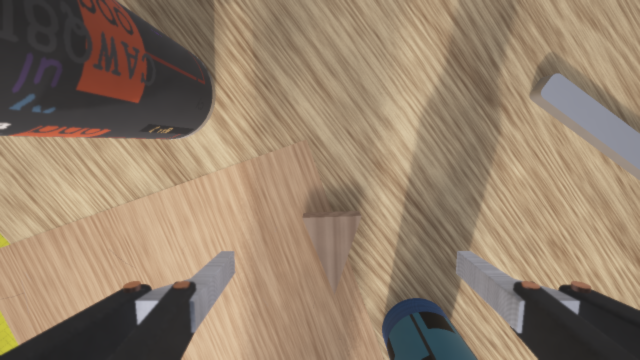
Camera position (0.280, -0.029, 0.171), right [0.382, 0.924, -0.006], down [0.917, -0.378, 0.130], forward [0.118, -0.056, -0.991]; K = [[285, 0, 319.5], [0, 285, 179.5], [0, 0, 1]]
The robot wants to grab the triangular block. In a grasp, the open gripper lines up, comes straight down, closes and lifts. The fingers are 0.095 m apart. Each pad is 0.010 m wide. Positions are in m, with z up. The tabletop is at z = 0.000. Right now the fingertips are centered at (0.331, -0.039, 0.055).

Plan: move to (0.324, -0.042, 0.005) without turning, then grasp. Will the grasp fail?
No

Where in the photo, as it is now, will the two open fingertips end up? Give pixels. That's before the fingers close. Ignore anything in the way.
(249, 218) and (407, 218)

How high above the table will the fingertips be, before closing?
0.005 m

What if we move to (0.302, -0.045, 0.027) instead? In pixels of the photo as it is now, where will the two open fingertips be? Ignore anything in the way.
(216, 194) and (401, 193)

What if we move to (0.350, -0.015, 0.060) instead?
(301, 286) and (531, 286)
